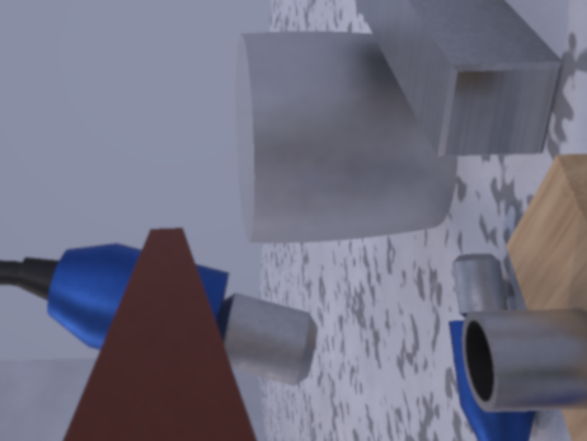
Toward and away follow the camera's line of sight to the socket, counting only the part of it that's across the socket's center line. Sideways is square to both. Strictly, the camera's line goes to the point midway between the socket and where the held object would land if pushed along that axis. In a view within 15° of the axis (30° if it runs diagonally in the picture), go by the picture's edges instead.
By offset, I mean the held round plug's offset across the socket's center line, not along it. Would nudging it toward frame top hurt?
Yes
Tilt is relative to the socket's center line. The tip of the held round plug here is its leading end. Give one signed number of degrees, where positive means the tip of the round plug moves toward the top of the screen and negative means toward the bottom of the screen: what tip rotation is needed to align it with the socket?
16.2
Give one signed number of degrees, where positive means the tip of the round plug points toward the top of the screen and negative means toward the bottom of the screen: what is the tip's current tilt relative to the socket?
-16.2
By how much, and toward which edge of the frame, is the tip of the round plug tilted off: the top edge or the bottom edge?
16.2° toward the bottom edge
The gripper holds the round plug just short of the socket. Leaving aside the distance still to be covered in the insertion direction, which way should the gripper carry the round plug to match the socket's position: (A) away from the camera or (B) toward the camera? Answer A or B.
B
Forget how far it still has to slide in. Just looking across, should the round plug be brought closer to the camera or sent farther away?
closer
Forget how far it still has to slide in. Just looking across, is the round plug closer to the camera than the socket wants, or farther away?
farther away
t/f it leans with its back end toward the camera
false
